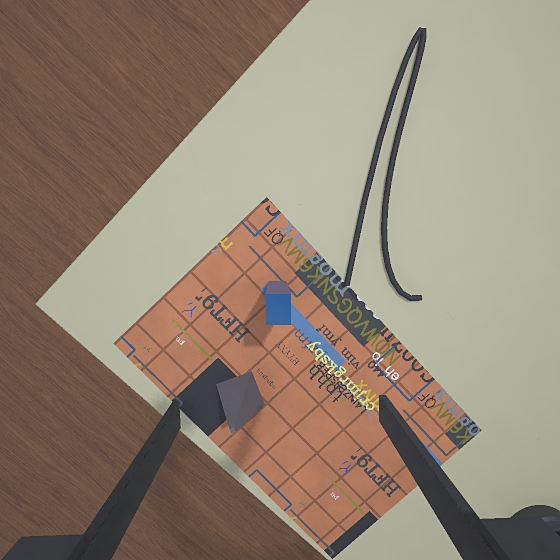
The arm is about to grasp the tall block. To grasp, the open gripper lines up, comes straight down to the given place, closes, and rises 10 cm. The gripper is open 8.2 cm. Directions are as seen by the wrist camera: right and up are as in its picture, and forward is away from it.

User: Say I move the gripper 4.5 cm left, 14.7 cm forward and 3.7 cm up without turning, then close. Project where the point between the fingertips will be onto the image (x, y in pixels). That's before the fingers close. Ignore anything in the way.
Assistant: [227, 300]

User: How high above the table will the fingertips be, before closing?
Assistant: 8.5 cm

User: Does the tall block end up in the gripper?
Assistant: No
